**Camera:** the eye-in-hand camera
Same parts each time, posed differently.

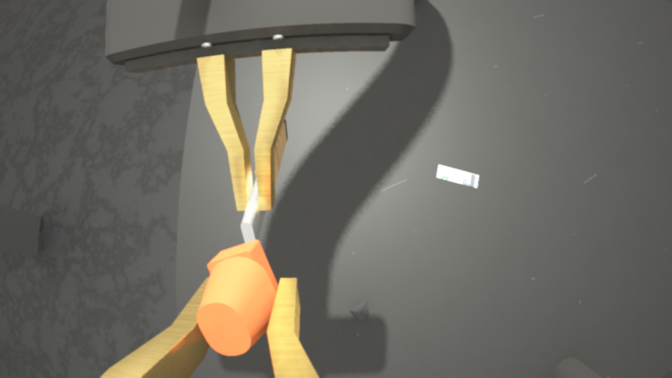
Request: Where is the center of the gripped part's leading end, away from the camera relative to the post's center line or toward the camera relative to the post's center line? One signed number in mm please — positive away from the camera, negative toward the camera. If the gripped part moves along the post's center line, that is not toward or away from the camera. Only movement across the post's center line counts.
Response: -9.0
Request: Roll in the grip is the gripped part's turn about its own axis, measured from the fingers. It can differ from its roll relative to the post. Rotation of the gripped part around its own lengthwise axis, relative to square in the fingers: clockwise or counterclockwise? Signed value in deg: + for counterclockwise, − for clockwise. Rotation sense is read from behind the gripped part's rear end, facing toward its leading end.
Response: 17
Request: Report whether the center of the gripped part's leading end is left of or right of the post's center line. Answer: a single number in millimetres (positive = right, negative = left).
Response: 6.0
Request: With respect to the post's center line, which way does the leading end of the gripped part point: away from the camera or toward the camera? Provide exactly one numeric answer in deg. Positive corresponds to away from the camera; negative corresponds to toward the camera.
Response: 25
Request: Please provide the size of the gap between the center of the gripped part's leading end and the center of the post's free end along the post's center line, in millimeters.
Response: 31.0 mm

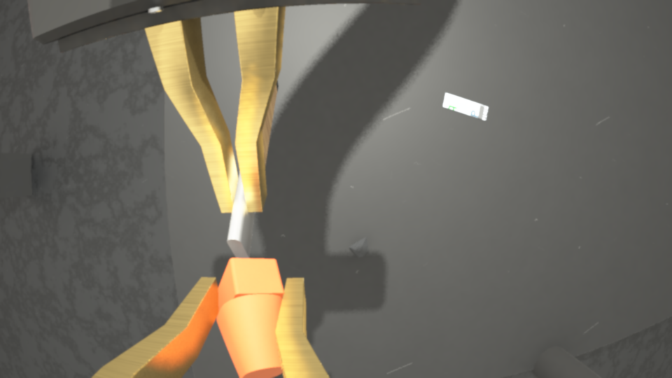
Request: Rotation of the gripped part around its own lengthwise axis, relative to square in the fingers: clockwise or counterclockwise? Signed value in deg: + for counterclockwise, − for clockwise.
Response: -29
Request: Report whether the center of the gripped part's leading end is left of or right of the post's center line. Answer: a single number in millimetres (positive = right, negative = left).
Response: 3.1
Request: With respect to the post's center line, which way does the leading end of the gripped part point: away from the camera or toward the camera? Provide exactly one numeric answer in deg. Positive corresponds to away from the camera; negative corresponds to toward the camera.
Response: 7
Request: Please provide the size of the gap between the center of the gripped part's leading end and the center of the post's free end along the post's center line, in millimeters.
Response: 11.7 mm

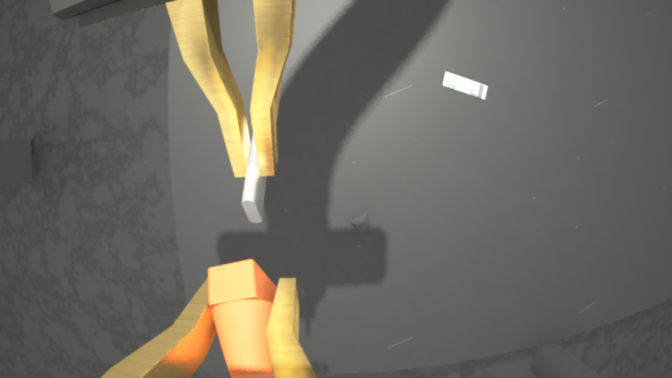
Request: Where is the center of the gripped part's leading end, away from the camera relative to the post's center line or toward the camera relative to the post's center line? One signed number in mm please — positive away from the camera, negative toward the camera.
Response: -0.1
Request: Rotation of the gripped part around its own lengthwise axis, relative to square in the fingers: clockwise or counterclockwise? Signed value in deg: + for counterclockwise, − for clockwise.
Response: 7
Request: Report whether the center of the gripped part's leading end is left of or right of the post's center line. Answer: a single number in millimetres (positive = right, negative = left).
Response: 0.0
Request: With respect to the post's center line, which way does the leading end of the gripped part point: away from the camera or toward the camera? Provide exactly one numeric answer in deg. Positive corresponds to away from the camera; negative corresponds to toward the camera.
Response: 5
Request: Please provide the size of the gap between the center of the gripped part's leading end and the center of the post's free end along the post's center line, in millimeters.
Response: 28.7 mm

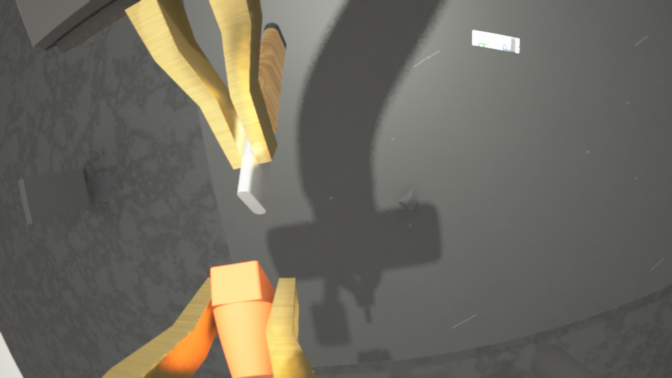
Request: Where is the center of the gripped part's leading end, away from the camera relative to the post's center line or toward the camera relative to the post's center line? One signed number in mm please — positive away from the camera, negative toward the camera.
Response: 7.7
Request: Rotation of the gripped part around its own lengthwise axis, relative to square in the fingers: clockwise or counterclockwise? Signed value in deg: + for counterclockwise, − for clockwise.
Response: 0
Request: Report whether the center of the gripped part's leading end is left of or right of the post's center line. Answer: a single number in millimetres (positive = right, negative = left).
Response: -0.4
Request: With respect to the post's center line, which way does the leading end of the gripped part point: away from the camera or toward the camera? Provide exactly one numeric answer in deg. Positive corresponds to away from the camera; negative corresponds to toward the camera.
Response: 5
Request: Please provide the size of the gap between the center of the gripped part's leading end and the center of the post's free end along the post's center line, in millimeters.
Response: 27.9 mm

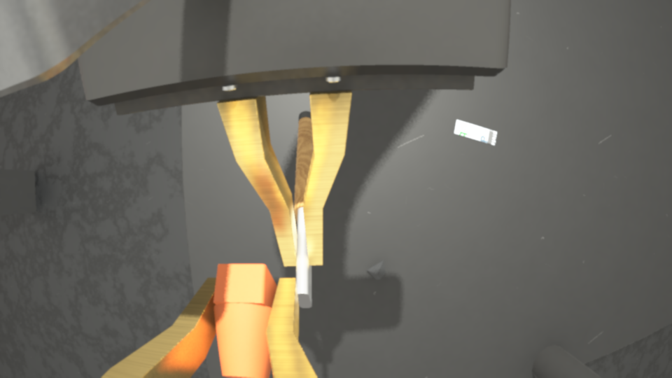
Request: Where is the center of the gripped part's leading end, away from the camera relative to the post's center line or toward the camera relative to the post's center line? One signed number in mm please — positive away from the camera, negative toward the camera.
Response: -23.5
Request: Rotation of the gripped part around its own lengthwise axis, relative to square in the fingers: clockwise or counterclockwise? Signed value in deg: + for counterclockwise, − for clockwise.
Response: 0
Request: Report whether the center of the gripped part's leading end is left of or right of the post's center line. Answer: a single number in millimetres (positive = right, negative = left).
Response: -21.1
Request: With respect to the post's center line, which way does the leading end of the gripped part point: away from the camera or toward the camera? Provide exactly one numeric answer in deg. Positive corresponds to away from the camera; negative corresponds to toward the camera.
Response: -5
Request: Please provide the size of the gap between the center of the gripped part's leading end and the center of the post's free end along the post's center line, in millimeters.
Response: 1.6 mm
